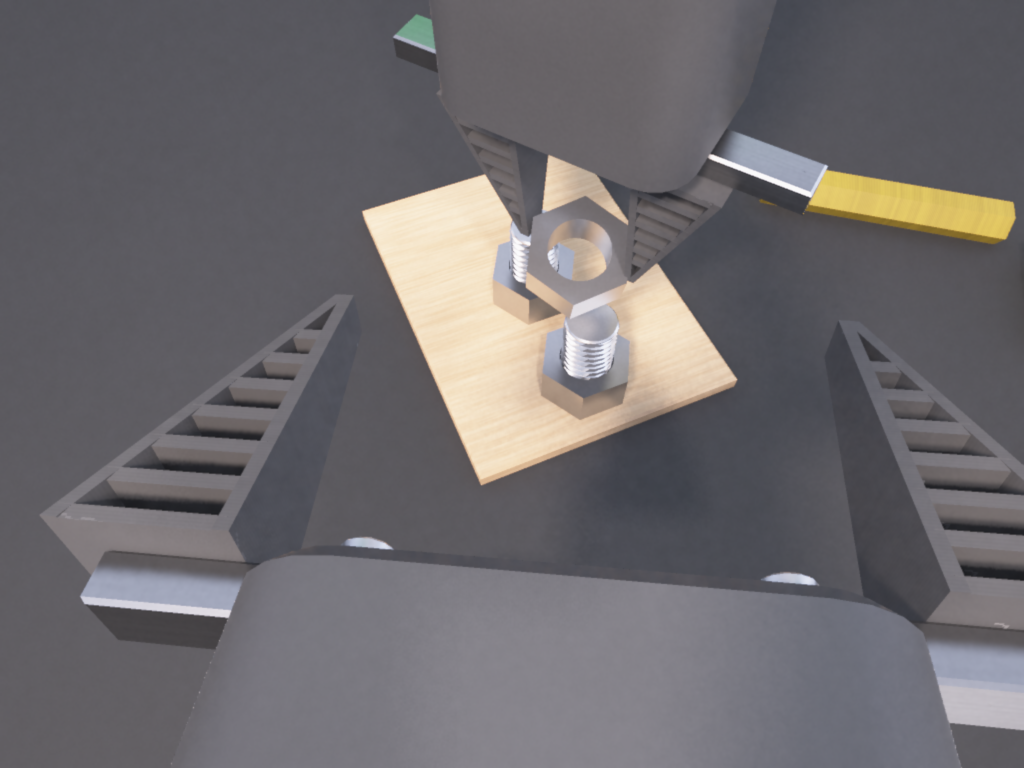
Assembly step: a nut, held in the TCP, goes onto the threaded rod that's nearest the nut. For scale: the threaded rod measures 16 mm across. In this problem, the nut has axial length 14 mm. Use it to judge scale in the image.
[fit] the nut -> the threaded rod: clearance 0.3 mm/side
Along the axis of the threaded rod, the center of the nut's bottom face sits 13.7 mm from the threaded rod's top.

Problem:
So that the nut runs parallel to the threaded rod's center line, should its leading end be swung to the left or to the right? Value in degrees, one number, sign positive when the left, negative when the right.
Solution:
-3
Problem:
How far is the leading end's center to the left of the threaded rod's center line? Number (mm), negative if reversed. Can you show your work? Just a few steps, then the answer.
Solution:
Leading end at (575, 267), threaded rod at (592, 320)
Gap along the axis ≈ 13.7 mm
Pushed straight on, it lands at (572, 298)
Its miss has a component of 22.6 px to the left
Scale that way ≈ 3.51 px/mm
Offset = 22.6 / 3.51 = 6.4 mm
So: 6.4
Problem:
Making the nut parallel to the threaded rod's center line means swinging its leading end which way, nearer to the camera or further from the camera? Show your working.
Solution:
If it were straight, the nut would be seen about 41° from end-on
It's seen about 19° from end-on
Its rear end leans 41 - 19 = 22° nearer to the camera, so its leading end points further from the camera
So: Nearer
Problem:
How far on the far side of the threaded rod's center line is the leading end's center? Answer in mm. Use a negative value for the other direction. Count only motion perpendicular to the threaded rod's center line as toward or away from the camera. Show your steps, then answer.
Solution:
Leading end at (575, 267), threaded rod at (592, 320)
Gap along the axis ≈ 13.7 mm
Pushed straight on, it lands at (572, 298)
Its miss has a component of 20.0 px further from the camera
Scale that way ≈ 2.79 px/mm
Offset = 20.0 / 2.79 = 7.2 mm
So: 7.2
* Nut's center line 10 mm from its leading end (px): (578, 254)
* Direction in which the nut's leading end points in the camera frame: [0.00, 0.17, 0.99]
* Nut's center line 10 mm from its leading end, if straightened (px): (578, 242)
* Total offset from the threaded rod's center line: 9.7 mm
